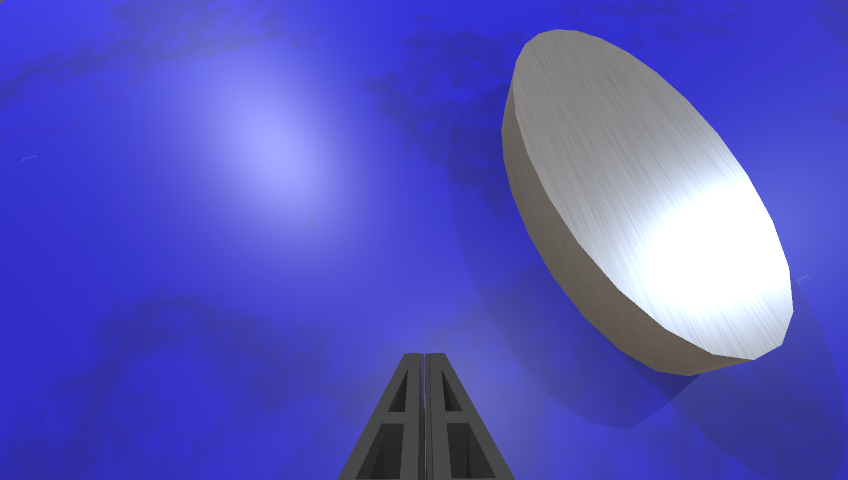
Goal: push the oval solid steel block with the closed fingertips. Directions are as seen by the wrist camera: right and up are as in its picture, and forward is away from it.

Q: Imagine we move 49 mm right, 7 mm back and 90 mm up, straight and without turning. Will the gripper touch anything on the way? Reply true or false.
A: false
